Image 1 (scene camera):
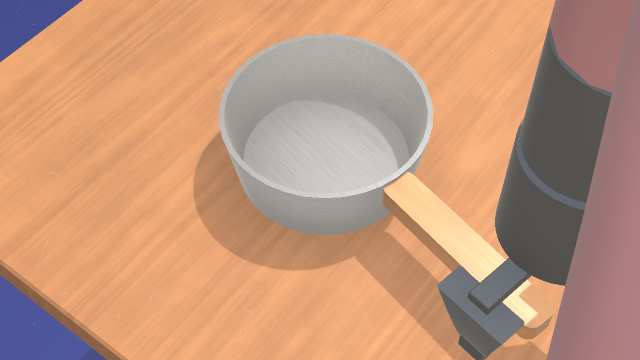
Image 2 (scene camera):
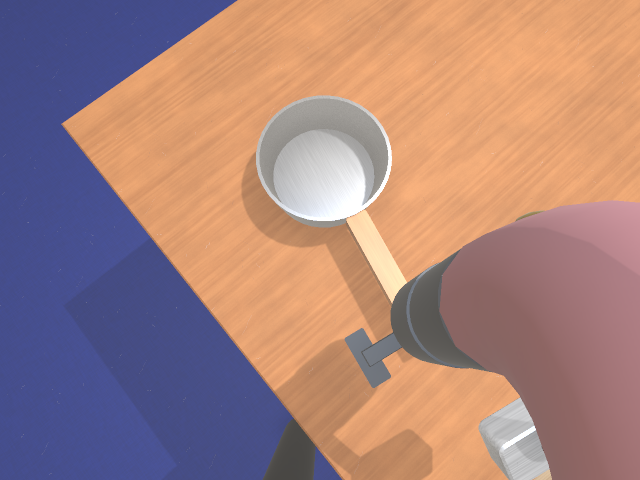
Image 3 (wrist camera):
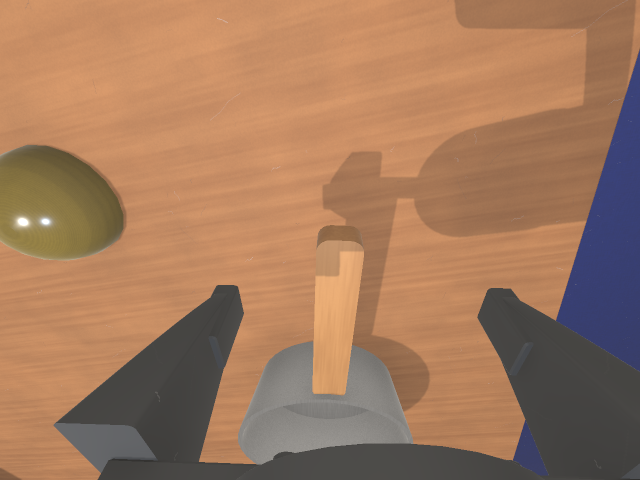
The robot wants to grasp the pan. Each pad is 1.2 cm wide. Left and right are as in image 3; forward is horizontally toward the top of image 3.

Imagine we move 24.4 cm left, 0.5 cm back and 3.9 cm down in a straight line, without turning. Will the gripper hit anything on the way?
No.
